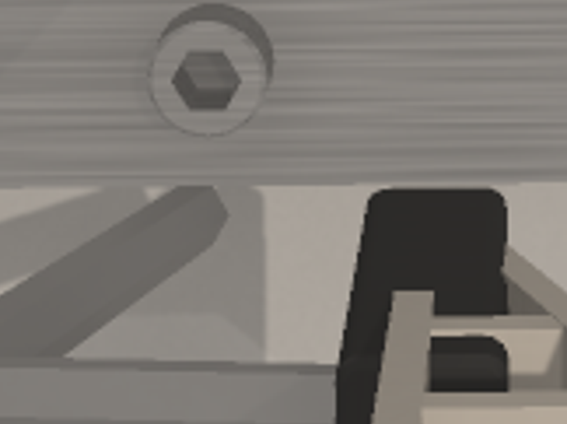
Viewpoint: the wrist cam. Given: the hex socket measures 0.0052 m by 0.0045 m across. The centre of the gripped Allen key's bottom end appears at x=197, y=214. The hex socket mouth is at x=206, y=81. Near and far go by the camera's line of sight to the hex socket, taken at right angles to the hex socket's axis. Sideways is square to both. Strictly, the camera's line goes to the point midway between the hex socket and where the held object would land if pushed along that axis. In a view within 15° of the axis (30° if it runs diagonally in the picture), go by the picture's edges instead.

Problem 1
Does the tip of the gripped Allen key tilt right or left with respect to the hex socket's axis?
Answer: Right
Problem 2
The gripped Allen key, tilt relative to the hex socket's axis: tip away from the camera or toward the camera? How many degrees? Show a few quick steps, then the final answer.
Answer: Tip at x=197, y=214
30 mm back along its center line: x=83, y=291
If it were straight, that would be at x=141, y=369
The difference has a component of 50.2 px toward the camera
At about 15.83 px/mm, that's 50.2 / 15.83 = 3.2 mm
Its back end leans asin(3.2 / 30) = 6° that way, so its tip points away from the camera
Final answer: Away, 6°
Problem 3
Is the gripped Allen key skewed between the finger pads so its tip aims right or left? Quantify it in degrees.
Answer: Right, 6°
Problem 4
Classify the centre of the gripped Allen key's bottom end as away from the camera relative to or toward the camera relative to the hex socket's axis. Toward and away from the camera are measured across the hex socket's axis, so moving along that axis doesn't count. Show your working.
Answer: Tip at x=197, y=214, hex socket at x=206, y=81
Gap along the axis ≈ 5.3 mm
Pushed straight in, it lands at x=205, y=191
Its miss has a component of 103.9 px away from the camera
Scale that way ≈ 13.18 px/mm
Offset = 103.9 / 13.18 = 7.9 mm
Final answer: Away
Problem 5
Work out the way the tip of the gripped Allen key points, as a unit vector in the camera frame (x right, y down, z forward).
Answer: [0.10, -0.02, 0.99]
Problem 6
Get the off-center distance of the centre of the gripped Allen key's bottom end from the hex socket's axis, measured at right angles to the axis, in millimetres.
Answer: 8.4 mm
